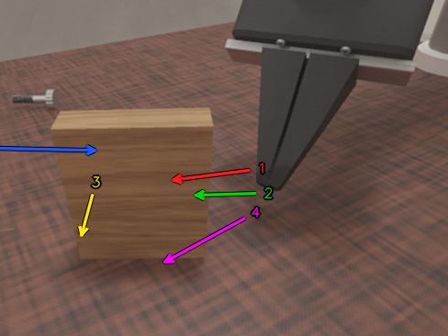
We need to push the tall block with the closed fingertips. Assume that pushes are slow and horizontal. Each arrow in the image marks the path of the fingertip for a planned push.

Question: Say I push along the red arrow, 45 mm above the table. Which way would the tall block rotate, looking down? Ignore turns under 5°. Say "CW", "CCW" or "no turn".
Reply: no turn
